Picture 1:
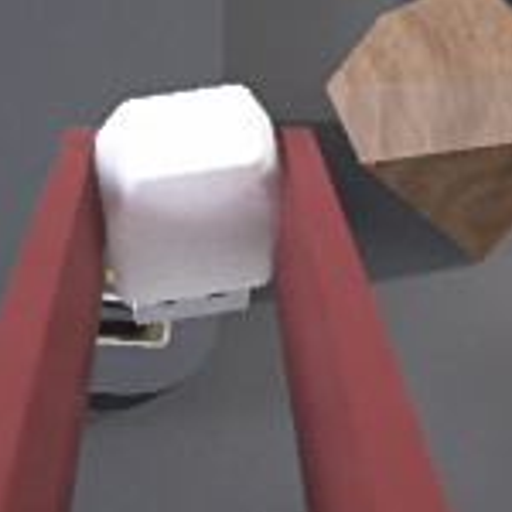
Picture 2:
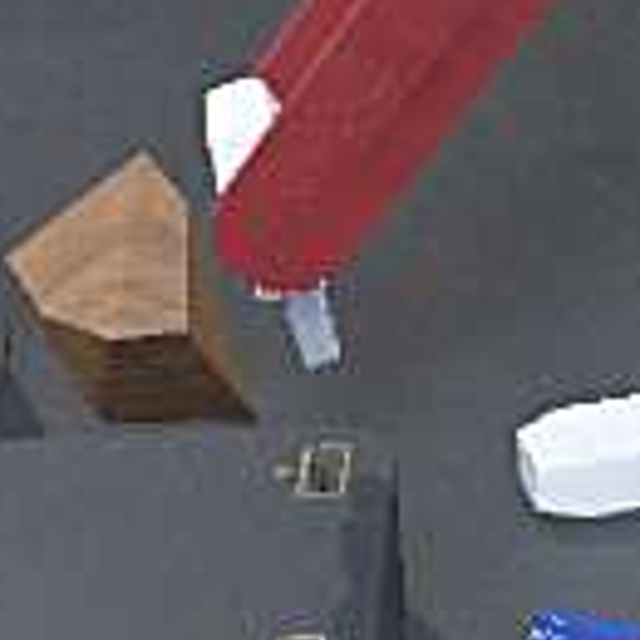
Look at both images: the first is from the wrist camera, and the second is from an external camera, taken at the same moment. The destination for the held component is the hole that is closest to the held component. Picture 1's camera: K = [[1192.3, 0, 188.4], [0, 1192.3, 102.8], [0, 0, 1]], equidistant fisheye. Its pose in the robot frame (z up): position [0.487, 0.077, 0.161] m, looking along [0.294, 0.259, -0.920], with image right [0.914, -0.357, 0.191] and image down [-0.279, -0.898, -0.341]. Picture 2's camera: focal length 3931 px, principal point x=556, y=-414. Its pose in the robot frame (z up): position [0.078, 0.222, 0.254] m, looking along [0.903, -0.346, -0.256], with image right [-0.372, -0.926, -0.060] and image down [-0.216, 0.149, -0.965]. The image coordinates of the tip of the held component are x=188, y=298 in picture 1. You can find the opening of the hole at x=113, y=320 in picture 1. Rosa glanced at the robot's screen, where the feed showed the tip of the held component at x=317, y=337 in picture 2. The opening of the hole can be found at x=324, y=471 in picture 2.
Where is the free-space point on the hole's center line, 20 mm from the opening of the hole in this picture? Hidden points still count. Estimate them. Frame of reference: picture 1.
x=139, y=287
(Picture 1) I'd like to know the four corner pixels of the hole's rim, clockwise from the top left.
x=62, y=296, x=165, y=302, x=164, y=343, x=60, y=337
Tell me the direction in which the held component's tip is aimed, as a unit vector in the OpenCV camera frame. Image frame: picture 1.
[0.00, 0.52, 0.85]
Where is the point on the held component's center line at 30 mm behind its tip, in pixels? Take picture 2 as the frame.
x=250, y=145
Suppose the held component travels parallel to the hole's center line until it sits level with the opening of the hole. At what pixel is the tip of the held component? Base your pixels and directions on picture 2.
x=326, y=448
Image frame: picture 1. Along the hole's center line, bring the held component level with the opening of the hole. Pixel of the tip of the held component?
x=164, y=322
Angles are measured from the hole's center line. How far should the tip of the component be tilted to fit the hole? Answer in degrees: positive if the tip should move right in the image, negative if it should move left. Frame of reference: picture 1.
-11°
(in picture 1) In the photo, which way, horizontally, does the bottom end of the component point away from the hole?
Right
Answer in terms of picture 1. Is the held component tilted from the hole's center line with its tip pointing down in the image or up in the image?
down
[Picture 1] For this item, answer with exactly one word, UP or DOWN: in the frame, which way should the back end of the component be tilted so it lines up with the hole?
DOWN
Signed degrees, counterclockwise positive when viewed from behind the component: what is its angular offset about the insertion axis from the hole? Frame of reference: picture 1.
+10
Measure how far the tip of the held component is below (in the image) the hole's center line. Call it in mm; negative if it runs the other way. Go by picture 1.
+0.1
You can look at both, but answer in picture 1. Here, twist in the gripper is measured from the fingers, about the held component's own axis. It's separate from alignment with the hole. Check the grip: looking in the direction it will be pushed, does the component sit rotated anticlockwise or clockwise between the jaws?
It sits rotated anticlockwise between the jaws.
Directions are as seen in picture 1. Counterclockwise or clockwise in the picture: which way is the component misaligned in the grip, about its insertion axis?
counterclockwise
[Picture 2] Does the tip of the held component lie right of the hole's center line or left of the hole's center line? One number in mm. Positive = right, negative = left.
+0.6
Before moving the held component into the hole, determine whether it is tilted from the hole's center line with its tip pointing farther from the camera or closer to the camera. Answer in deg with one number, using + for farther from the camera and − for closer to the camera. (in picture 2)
+10
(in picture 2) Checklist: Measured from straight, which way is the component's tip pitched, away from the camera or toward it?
The tip is pitched 10° away from the camera.
